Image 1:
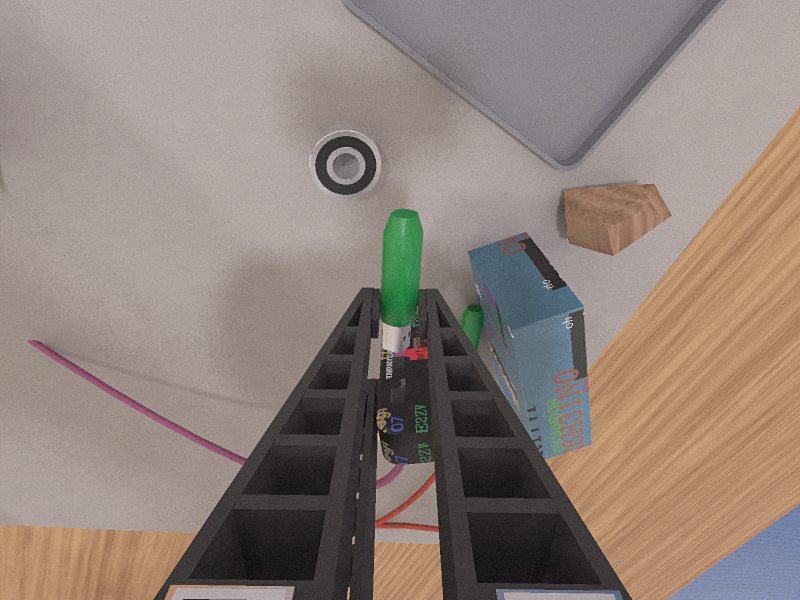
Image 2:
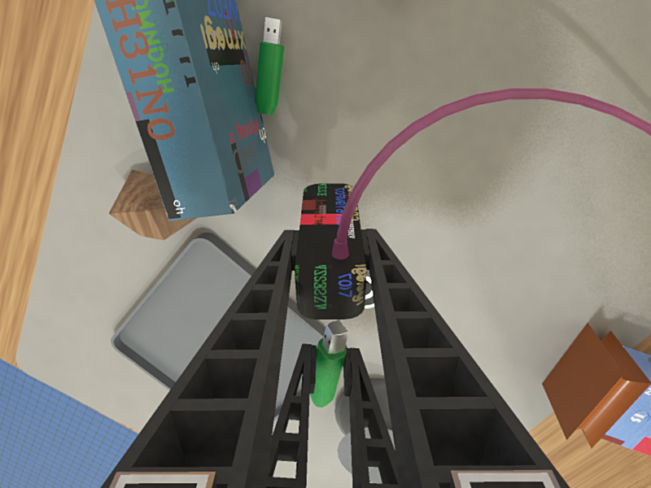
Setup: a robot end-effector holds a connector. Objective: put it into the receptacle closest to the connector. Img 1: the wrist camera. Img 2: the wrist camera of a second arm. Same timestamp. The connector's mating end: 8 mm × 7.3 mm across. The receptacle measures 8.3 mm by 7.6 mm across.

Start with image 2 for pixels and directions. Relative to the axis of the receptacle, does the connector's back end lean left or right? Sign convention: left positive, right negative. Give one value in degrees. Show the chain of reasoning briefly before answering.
Tip at (336, 327)
30 mm back along its center line: (325, 373)
If it were straight, that would be at (336, 373)
The difference has a component of 11.1 px left
At about 2.16 px/mm, that's 11.1 / 2.16 = 5.1 mm
Its back end leans asin(5.1 / 30) = 10° that way, so its tip points right
So: 10
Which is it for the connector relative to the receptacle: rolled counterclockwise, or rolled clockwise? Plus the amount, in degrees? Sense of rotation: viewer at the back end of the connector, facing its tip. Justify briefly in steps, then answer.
Across its tip, its midline runs from (329, 329) to (344, 325)
Matched to the receptacle, that would run from (328, 326) to (345, 328)
So it's rolled about 29° clockwise
So: 29° clockwise
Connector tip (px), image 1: (396, 346)
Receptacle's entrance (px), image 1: (400, 395)
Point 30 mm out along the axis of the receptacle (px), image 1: (390, 327)
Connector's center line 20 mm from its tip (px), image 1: (399, 297)
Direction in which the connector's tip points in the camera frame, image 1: [-0.05, 0.88, 0.48]
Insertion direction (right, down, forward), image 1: [0.12, 0.88, 0.47]
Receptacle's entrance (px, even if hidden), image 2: (340, 287)
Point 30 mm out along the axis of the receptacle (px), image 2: (339, 340)
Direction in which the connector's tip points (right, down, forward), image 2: [0.16, -0.83, -0.54]
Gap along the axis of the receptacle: 22.0 mm
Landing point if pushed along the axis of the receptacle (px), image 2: (336, 287)
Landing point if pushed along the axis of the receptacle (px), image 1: (404, 394)
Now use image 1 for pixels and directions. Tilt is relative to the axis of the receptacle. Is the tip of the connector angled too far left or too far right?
Too far left
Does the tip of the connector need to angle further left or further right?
Further right
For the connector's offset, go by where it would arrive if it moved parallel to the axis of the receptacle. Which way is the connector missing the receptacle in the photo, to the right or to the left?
It's missing it to the right.
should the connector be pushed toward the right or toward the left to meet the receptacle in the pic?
toward the left
